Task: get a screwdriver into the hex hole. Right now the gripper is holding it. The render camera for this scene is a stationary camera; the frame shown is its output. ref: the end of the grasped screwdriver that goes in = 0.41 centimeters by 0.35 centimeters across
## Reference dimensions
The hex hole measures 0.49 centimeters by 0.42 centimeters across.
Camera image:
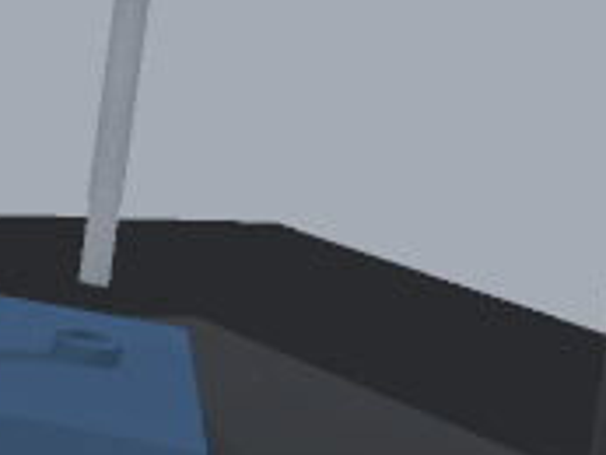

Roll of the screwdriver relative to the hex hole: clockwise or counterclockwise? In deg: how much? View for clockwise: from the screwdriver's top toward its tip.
Unclear from this view: somewhere between 16° clockwise and 31° counterclockwise. I'd look again from closer, or from another side.
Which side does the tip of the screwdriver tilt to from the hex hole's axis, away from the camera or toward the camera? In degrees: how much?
0°
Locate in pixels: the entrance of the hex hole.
(88, 336)
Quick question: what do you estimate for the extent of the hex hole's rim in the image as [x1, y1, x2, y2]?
[71, 330, 106, 341]
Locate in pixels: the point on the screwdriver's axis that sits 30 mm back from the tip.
(126, 42)
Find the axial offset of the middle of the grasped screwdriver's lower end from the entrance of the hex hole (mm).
6.6 mm
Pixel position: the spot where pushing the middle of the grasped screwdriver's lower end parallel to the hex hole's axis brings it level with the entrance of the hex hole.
(86, 335)
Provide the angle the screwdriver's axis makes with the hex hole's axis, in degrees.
0°
